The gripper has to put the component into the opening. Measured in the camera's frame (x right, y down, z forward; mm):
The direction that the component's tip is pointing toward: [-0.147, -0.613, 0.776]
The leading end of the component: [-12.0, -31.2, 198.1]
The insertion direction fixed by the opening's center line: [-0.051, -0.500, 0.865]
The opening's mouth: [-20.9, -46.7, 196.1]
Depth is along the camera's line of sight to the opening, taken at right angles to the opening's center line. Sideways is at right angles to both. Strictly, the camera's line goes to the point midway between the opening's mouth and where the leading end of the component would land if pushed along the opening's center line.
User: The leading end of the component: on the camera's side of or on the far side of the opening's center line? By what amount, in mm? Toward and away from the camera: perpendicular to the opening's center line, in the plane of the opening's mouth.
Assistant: far side, 13.5 mm
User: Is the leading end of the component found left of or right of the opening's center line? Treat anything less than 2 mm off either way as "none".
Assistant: right
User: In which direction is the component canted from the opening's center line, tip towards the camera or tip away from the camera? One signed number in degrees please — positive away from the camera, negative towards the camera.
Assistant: -8
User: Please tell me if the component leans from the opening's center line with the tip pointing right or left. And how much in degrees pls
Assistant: left, 6°
